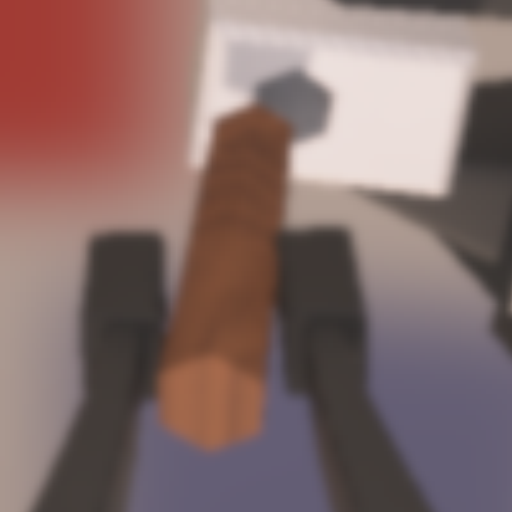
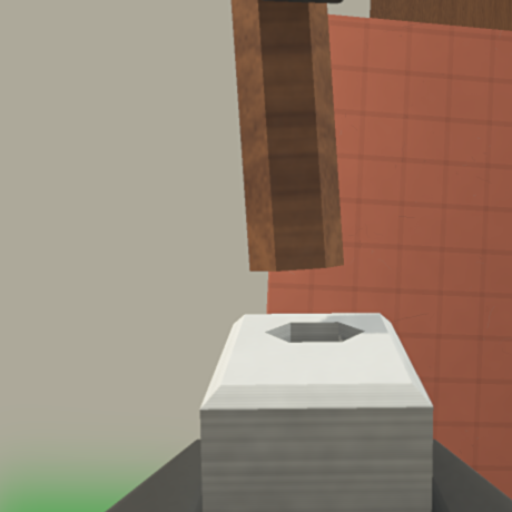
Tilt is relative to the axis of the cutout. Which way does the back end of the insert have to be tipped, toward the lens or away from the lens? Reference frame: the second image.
Toward the lens
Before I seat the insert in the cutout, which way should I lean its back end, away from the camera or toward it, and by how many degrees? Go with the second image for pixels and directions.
Toward the camera, by 6 degrees.
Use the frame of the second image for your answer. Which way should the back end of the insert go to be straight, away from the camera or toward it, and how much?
Toward the camera, 6 degrees.
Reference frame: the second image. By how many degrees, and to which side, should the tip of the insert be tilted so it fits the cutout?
3° to the left
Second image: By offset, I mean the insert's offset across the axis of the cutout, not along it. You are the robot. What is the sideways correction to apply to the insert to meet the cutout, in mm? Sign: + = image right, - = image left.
+2.0 mm
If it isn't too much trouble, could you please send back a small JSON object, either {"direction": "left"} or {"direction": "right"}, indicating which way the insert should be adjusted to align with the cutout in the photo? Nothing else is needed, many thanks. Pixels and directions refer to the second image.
{"direction": "right"}
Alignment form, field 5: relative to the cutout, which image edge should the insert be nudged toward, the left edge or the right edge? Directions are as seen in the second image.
Right edge
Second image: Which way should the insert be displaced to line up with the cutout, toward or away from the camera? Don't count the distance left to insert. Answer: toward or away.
toward
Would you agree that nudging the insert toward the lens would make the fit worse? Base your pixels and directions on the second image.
No
